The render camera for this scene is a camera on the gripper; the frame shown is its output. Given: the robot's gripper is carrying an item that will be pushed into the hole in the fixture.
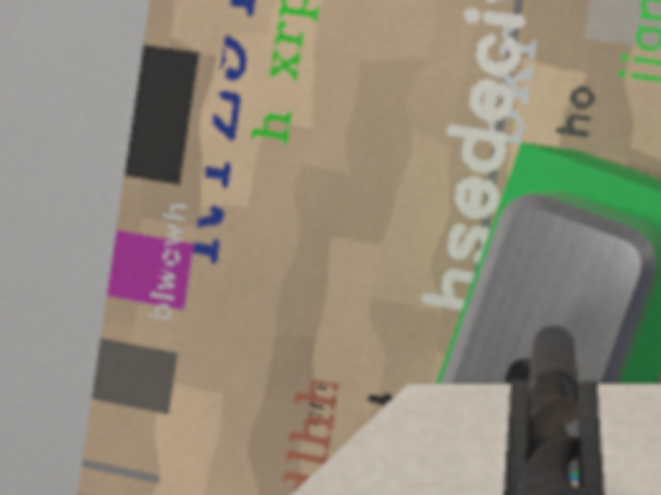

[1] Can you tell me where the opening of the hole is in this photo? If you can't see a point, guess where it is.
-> [526, 379]
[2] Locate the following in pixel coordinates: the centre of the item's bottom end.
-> [553, 345]
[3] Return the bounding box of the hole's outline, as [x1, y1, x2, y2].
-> [505, 357, 548, 402]
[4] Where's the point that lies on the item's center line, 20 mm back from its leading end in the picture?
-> [553, 385]
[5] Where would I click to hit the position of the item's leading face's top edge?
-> [553, 328]
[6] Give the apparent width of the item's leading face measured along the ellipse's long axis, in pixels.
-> 33
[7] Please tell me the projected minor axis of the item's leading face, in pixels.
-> 33
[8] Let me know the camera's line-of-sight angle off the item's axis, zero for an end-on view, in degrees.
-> 10
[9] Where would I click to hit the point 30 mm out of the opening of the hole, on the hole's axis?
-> [461, 441]
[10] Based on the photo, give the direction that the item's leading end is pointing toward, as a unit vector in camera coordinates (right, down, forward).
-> [0.00, -0.02, 1.00]
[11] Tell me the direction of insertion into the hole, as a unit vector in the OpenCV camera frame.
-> [0.17, 0.01, 0.99]
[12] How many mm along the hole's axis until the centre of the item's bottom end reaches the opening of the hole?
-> 7.6 mm
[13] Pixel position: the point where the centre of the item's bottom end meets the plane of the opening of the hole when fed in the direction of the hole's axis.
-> [564, 335]
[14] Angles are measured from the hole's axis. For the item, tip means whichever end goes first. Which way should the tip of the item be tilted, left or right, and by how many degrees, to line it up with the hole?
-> Right, 10 degrees
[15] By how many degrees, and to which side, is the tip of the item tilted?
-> 10° to the left
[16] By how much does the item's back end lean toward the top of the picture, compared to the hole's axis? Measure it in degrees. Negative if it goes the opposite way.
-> -2
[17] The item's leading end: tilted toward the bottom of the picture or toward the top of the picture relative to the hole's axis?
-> up
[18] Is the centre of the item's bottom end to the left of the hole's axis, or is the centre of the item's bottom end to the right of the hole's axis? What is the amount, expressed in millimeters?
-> 4.4 mm right
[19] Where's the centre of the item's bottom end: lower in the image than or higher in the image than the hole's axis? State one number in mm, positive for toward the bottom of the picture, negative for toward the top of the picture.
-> -5.2
